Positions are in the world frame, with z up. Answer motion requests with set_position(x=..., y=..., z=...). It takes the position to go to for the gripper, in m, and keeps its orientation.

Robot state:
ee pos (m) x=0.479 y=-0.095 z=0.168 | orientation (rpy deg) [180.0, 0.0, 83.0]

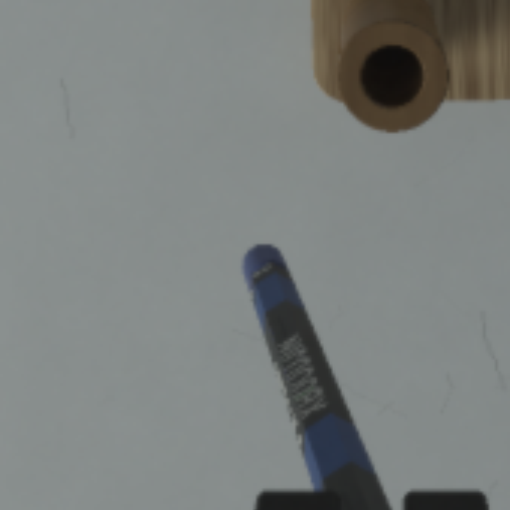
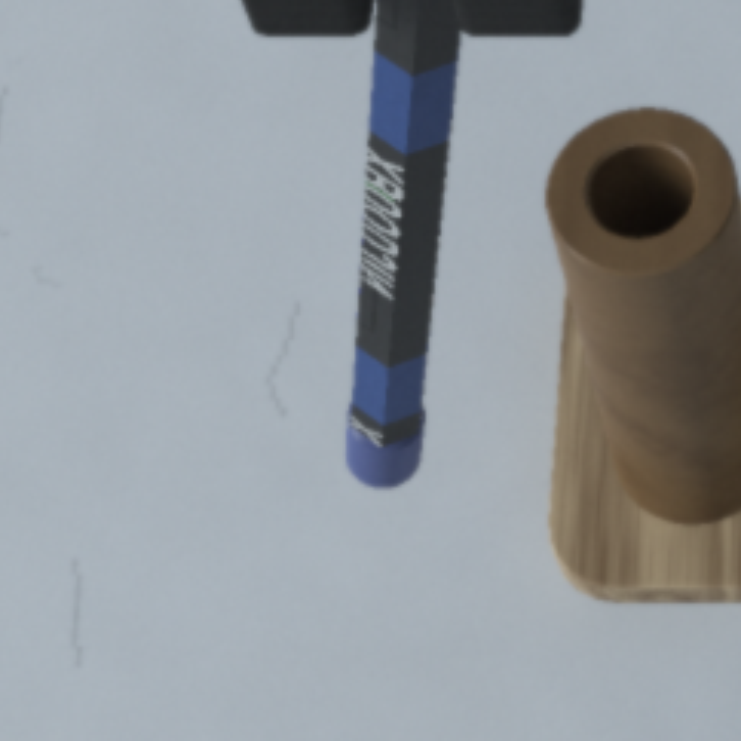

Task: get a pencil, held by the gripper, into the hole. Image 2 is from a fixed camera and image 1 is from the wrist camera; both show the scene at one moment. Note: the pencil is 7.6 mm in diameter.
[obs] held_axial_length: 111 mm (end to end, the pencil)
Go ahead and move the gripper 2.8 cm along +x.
set_position(x=0.507, y=-0.095, z=0.168)
